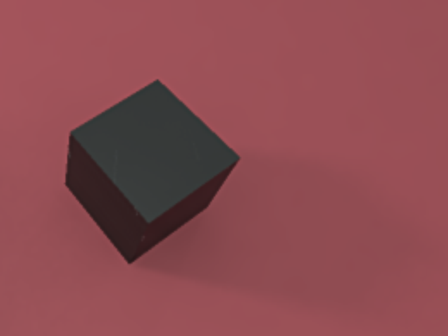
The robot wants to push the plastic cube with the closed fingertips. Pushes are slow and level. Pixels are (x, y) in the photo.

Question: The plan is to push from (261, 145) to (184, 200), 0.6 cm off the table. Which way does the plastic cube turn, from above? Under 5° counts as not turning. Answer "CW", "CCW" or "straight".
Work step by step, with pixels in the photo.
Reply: In the photo, it goes mostly left.
The center of mass is at (143, 172). Projected to the push's height, it's at (137, 189).
The push's line passes below the center of mass.
Pushing left, below the center of mass, turns it clockwise.
Answer: CW
